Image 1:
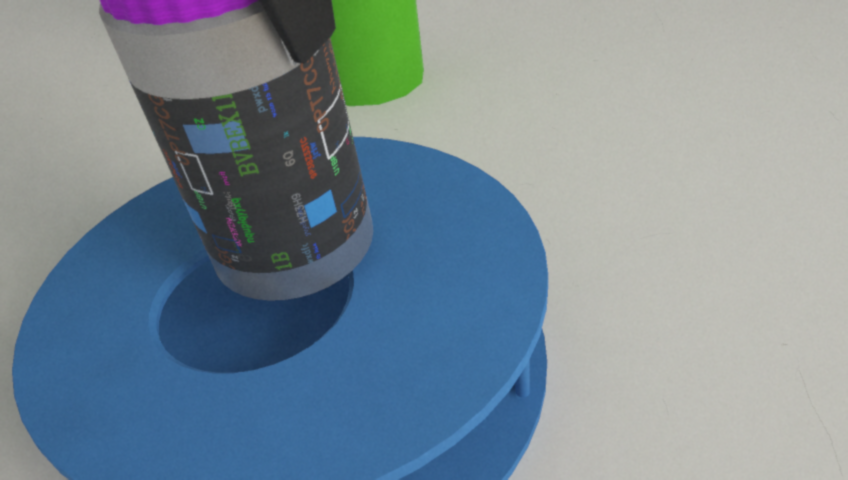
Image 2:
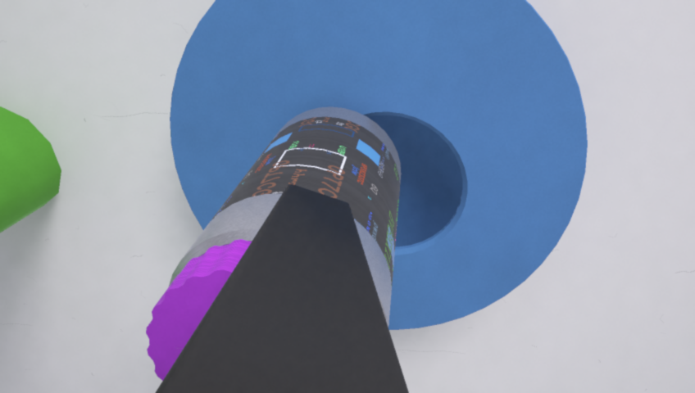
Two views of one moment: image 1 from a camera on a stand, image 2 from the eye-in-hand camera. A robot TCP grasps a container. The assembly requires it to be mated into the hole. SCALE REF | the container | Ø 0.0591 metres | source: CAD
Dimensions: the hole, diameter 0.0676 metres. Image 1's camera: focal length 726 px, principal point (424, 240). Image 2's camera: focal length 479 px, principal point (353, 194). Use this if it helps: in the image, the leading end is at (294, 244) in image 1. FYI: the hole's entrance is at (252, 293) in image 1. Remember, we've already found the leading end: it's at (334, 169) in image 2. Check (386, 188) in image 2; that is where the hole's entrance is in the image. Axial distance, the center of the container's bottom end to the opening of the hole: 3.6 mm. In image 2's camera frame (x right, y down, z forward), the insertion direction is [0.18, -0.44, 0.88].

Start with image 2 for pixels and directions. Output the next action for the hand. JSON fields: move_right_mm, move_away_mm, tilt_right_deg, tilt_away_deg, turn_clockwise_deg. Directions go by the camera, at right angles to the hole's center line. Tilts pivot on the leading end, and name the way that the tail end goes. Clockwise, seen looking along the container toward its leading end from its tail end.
{"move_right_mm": 24.7, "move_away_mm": 0.6, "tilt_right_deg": -4, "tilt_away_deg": 0, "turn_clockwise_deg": 0}
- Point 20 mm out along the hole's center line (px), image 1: (237, 250)
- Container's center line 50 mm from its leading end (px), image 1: (256, 131)
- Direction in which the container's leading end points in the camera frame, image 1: [0.12, 0.73, 0.68]
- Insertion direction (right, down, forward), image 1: [0.10, 0.77, 0.63]
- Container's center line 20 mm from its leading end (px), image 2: (327, 189)
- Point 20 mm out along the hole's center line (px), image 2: (380, 209)
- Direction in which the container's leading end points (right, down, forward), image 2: [0.12, -0.46, 0.88]
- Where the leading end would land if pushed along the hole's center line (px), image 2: (336, 166)
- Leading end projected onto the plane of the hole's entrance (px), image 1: (296, 251)
